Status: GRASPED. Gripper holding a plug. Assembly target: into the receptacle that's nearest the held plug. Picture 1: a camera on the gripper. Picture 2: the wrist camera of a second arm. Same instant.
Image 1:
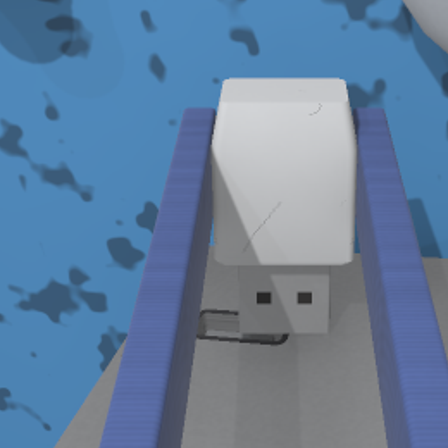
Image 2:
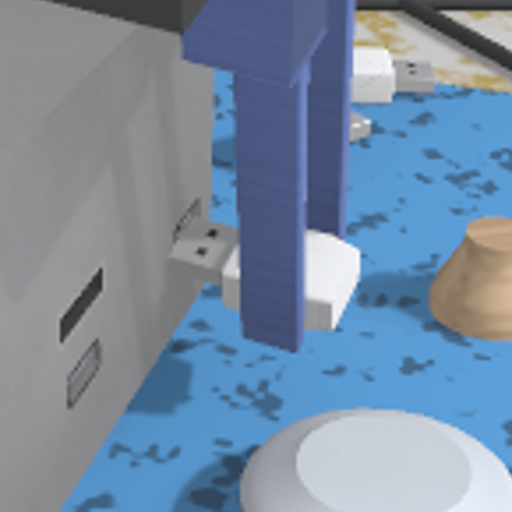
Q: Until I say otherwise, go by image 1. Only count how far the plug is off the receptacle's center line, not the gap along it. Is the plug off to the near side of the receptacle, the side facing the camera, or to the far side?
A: near
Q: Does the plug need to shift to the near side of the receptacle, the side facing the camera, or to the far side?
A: far
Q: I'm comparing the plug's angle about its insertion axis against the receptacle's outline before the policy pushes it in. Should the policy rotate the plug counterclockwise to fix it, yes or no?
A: No.
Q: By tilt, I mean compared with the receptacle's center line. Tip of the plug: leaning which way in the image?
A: Left
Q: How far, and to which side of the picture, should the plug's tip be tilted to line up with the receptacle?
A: 5.7° to the right
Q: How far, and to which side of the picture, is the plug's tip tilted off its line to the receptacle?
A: 5.7° to the left
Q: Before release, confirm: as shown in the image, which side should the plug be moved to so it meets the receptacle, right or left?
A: Left
